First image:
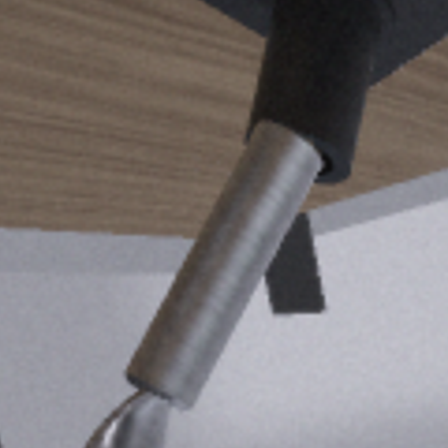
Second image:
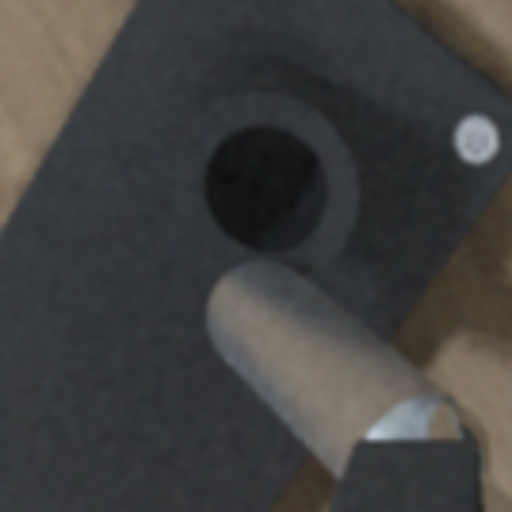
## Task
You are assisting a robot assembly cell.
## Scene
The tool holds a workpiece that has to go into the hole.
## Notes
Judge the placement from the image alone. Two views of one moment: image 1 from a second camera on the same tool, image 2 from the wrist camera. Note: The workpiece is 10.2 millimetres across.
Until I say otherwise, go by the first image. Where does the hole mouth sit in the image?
[298, 157]

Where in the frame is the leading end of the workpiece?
[293, 139]

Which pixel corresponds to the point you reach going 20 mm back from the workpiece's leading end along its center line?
[228, 261]

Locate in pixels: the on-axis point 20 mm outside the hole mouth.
[272, 280]

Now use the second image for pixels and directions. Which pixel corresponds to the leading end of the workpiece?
[258, 313]

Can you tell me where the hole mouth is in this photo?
[266, 190]

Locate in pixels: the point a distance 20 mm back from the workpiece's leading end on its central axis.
[329, 378]

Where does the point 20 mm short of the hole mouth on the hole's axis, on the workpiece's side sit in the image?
[270, 248]

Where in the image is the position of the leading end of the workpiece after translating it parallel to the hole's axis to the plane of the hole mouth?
[258, 305]

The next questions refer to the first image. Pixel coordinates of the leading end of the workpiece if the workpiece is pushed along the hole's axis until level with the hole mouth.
[296, 122]

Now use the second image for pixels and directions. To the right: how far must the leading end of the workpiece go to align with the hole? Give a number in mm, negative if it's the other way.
2

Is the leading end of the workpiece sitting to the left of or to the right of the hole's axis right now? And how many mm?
2 mm left

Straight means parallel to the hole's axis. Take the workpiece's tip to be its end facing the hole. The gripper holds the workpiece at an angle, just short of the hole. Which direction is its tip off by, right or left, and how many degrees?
Left, 16 degrees

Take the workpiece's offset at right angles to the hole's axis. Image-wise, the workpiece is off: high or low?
Low

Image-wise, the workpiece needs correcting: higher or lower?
Higher
